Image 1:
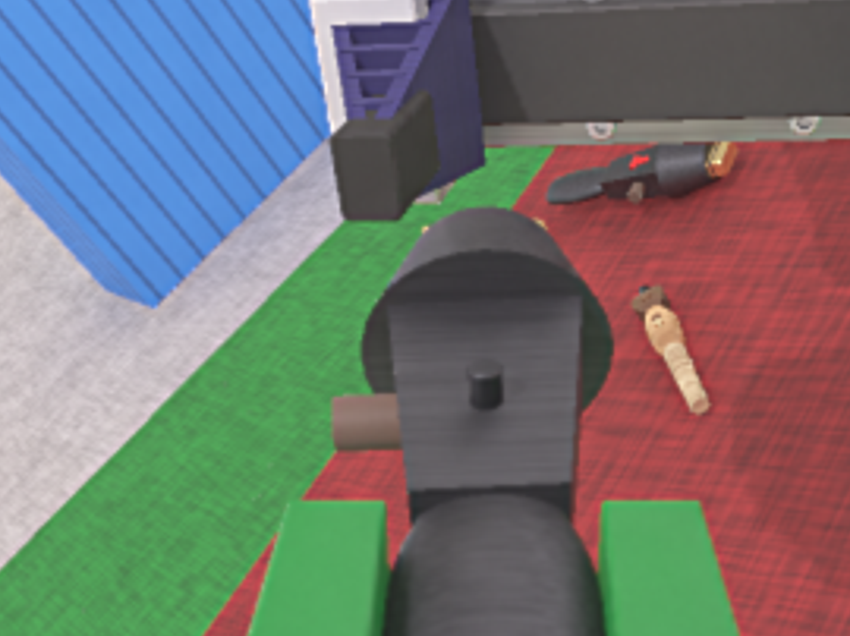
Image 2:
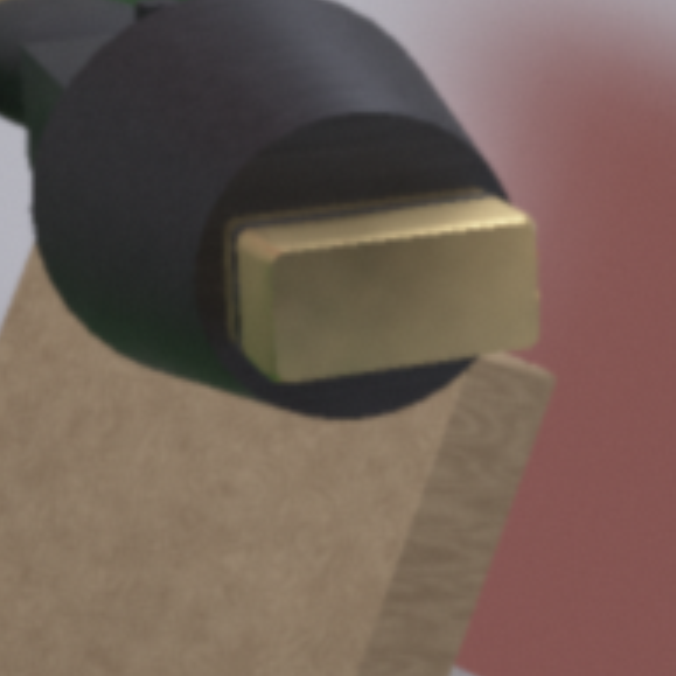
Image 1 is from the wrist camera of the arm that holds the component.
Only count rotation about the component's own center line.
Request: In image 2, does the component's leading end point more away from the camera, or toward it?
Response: Toward
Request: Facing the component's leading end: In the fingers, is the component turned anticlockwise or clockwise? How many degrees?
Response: 3° clockwise
